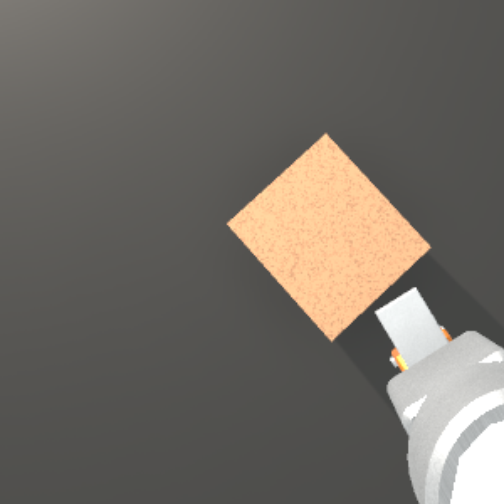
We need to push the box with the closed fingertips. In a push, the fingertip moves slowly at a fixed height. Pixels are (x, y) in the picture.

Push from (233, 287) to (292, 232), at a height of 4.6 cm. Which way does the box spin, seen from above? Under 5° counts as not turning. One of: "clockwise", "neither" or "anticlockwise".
clockwise
